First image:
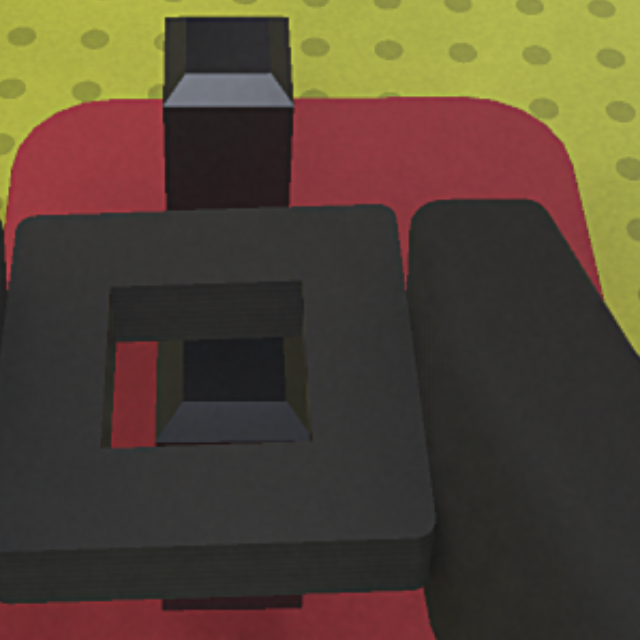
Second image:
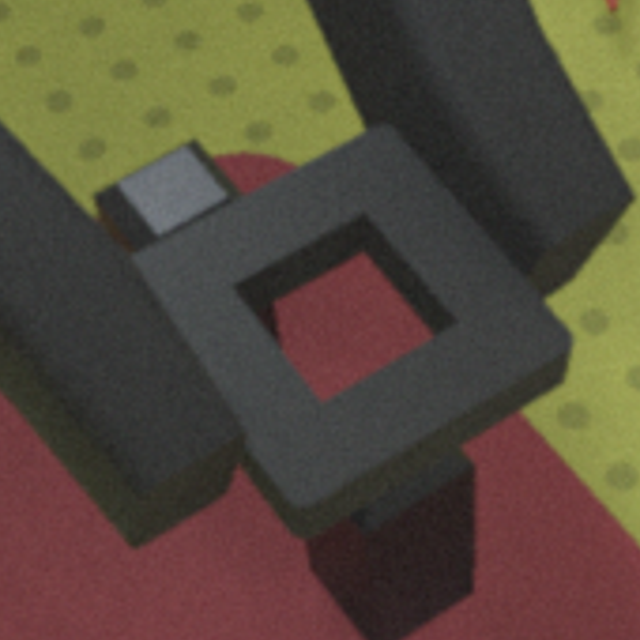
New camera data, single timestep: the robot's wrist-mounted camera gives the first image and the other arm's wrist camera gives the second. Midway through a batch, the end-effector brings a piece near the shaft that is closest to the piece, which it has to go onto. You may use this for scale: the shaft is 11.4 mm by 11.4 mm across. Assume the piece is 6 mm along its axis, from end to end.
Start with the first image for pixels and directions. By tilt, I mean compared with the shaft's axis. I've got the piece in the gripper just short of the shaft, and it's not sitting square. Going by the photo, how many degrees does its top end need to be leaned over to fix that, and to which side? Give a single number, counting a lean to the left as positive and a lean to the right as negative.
-2°

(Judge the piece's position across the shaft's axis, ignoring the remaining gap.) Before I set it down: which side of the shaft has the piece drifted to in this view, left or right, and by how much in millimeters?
Left, 1.7 millimeters

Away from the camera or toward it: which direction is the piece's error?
Toward the camera.

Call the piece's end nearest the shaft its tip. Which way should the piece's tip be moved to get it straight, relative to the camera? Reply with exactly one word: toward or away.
away

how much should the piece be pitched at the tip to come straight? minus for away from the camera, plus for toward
-4°

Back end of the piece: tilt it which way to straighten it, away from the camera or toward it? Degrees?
Toward the camera, 4°
